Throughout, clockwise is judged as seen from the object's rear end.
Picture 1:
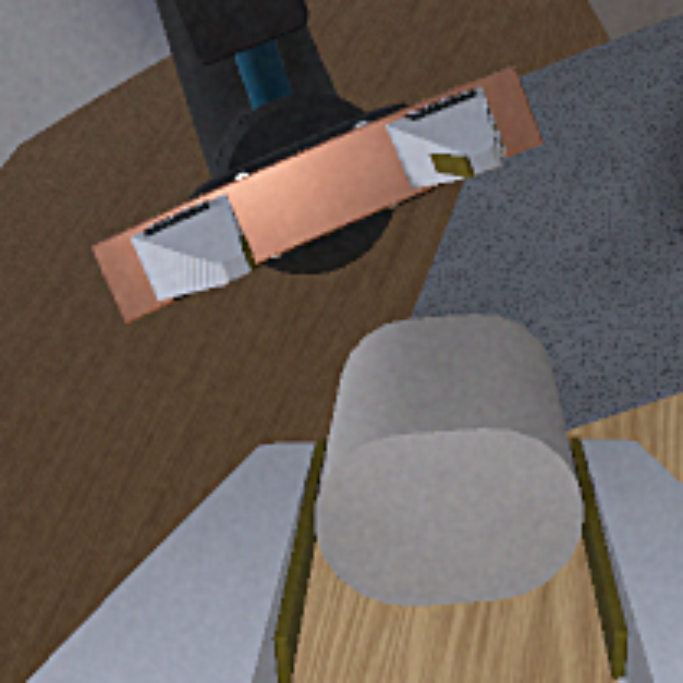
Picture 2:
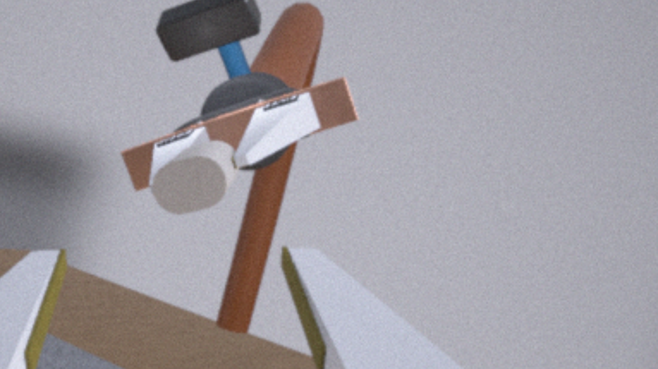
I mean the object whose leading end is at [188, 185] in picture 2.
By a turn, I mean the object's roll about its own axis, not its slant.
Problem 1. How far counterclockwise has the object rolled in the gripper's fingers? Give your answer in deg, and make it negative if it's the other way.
3.9
